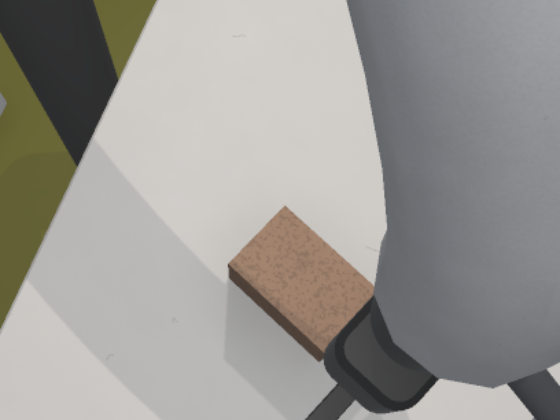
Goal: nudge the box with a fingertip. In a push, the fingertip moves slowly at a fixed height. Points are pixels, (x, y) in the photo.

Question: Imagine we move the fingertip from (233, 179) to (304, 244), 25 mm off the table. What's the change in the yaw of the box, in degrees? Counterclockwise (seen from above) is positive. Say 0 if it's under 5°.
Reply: -12
